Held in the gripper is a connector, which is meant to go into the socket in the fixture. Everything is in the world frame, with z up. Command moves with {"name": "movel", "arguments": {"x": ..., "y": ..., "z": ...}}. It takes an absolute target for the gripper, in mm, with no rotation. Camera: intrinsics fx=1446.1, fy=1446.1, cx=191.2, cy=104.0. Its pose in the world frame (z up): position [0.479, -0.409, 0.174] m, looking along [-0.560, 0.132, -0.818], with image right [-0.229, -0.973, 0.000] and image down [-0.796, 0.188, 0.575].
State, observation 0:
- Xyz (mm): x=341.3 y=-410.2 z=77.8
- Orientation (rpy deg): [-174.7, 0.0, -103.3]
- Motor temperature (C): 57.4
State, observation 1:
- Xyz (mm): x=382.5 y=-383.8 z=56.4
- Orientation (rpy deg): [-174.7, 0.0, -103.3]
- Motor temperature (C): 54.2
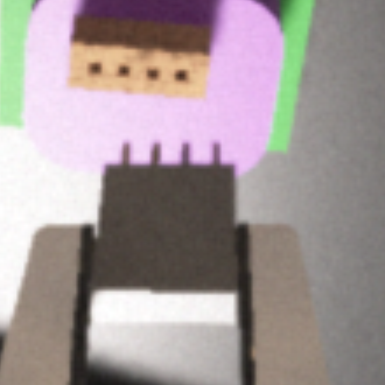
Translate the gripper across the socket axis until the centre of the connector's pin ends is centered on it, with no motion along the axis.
{"name": "movel", "arguments": {"x": 388.1, "y": -381.0, "z": 56.4}}
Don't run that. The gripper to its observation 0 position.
{"name": "movel", "arguments": {"x": 341.3, "y": -410.2, "z": 77.8}}
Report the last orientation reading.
[-174.7, 0.0, -103.3]
